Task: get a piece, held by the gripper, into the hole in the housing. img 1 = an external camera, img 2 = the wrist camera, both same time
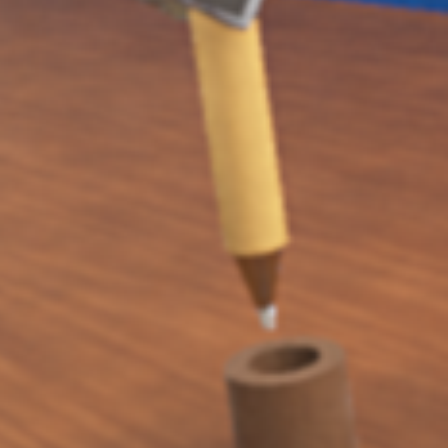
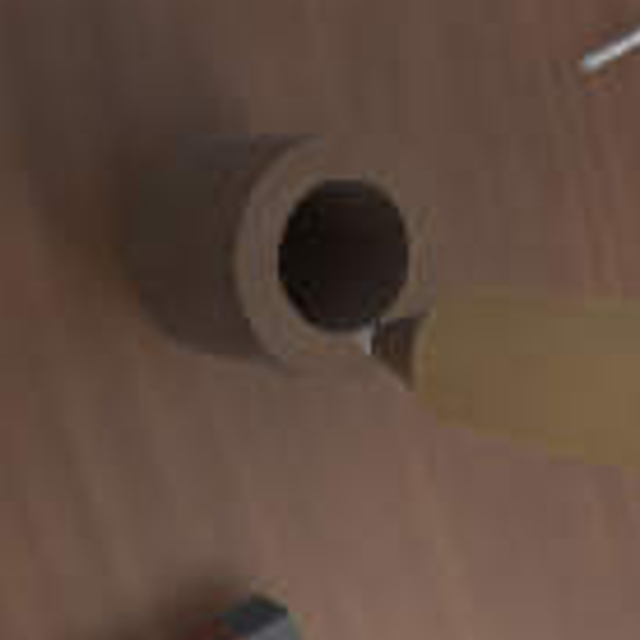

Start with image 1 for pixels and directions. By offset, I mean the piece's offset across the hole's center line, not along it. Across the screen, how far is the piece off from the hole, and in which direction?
3.0 mm to the left
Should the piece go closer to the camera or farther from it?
Farther
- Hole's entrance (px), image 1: [283, 359]
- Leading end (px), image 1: [268, 328]
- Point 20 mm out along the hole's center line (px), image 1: [274, 292]
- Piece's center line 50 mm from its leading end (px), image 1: [242, 150]
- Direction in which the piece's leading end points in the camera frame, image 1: [0.12, 0.96, 0.26]
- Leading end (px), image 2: [361, 338]
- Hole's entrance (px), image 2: [345, 256]
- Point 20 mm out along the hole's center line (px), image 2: [427, 263]
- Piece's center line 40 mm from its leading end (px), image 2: [561, 373]
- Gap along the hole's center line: 13.8 mm
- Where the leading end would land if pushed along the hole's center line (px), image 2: [308, 328]
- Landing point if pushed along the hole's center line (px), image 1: [275, 375]
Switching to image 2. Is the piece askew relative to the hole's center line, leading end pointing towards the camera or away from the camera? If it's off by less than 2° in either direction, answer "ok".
ok
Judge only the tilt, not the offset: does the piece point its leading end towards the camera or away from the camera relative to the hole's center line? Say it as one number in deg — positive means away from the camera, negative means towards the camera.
0
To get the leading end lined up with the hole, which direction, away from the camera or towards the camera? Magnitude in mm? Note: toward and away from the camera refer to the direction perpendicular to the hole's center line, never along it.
Away, 4.2 mm
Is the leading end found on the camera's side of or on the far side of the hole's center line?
Camera's side
